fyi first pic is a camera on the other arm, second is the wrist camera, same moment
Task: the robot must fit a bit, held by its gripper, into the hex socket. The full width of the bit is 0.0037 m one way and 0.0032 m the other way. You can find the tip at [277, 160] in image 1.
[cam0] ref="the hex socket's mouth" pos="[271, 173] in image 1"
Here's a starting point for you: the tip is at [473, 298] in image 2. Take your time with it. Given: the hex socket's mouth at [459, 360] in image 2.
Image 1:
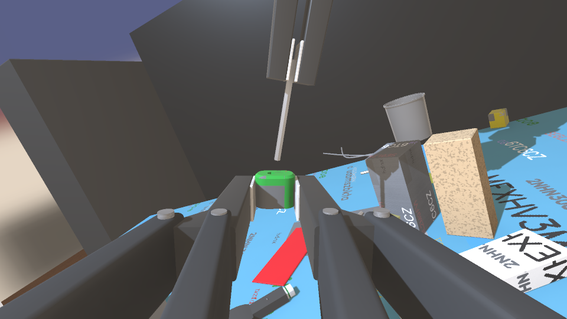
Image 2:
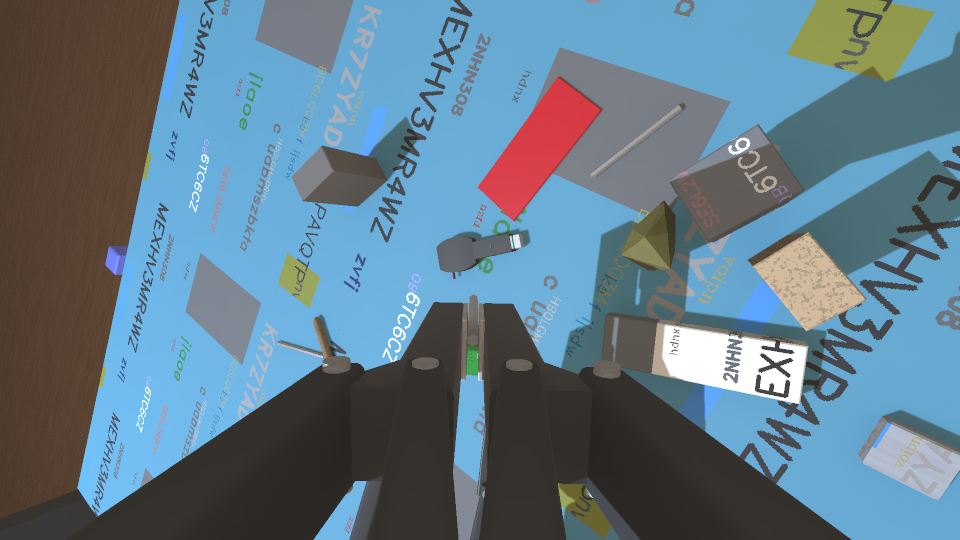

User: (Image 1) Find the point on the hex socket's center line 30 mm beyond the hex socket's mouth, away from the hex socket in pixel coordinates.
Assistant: [270, 109]
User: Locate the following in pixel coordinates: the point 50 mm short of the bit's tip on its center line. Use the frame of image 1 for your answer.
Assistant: [291, 70]
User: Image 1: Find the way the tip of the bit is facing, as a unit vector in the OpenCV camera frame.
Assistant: [-0.16, 0.96, 0.23]
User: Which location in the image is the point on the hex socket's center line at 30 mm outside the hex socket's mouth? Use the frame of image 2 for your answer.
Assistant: [443, 387]
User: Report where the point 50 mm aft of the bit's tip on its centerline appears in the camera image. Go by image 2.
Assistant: [472, 335]
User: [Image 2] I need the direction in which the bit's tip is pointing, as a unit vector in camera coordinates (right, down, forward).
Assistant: [-0.01, -0.15, 0.99]
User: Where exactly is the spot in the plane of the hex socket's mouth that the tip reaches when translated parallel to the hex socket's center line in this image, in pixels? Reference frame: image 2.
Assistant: [473, 298]
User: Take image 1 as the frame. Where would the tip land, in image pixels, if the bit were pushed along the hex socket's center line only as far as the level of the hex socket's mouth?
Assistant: [277, 160]
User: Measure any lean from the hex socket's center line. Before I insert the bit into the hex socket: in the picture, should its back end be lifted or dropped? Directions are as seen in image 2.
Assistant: Lifted
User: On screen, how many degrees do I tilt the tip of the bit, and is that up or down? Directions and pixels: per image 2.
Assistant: 2°, down
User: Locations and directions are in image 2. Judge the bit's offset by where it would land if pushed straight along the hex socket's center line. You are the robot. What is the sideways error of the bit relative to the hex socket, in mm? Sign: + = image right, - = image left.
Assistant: +5.8 mm
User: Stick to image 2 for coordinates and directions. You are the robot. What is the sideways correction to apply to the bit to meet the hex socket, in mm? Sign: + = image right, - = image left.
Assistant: -5.8 mm
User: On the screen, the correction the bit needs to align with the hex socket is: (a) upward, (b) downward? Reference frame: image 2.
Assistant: (b) downward
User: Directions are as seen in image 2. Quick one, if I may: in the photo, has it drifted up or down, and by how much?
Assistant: Up, 25.8 mm
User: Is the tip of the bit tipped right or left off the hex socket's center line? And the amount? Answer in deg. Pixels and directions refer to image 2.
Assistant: left, 9 deg
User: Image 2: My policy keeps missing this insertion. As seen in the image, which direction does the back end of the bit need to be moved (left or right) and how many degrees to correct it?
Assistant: Left, 9 degrees
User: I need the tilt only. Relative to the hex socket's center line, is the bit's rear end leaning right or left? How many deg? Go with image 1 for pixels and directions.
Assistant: right, 9 deg
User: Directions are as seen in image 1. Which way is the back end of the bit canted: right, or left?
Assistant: It's canted right.
